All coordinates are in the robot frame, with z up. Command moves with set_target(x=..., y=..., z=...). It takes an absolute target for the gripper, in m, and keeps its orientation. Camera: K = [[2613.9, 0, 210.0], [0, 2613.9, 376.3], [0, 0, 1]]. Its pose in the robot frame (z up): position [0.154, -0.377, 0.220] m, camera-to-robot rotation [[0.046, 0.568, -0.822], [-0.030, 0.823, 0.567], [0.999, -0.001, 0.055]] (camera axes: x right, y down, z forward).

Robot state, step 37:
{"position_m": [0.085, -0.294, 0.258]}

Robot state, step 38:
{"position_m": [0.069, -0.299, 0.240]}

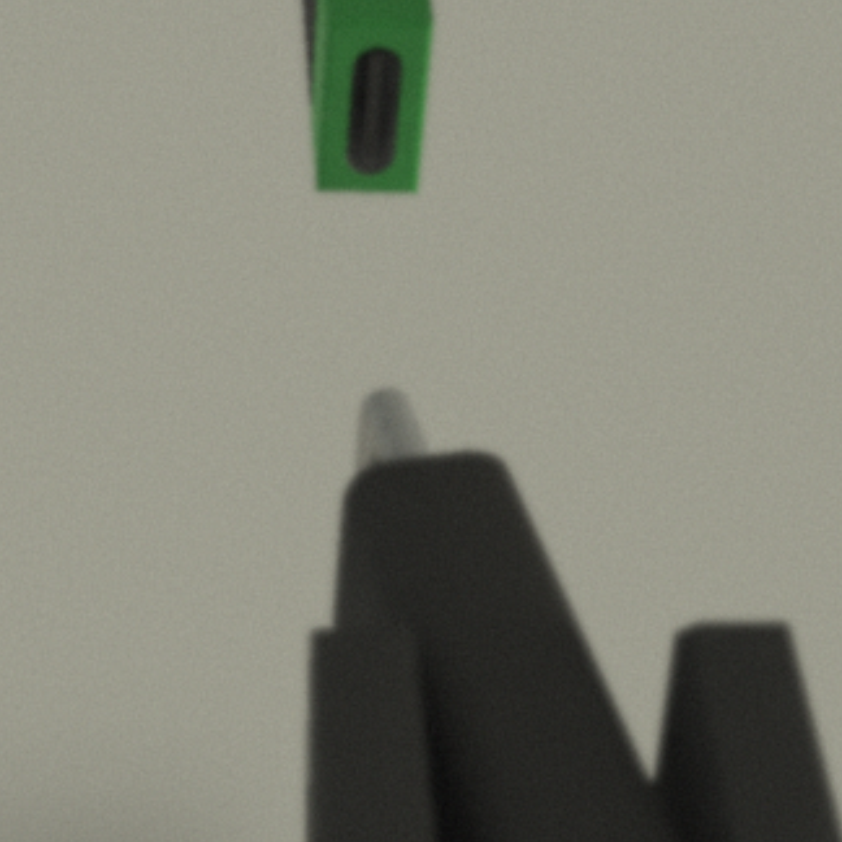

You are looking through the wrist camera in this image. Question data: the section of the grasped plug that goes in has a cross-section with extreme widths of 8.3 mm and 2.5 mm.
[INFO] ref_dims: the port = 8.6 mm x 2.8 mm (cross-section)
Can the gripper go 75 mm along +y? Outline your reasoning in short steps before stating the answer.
Now at [0.069, -0.299, 0.240]
Move by [0.000, 0.075, 0.000]
x: 0.069 + 0.000 = 0.069
y: -0.299 + 0.075 = -0.224
z: 0.240 + 0.000 = 0.240
Final answer: set_target(x=0.069, y=-0.224, z=0.240)
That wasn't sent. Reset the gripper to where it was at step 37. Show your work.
Now at [0.069, -0.299, 0.240]
Move by [0.016, 0.005, 0.018]
x: 0.069 + 0.016 = 0.085
y: -0.299 + 0.005 = -0.294
z: 0.240 + 0.018 = 0.258
Final answer: set_target(x=0.085, y=-0.294, z=0.258)
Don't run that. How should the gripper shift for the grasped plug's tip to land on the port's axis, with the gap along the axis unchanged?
set_target(x=0.069, y=-0.302, z=0.241)
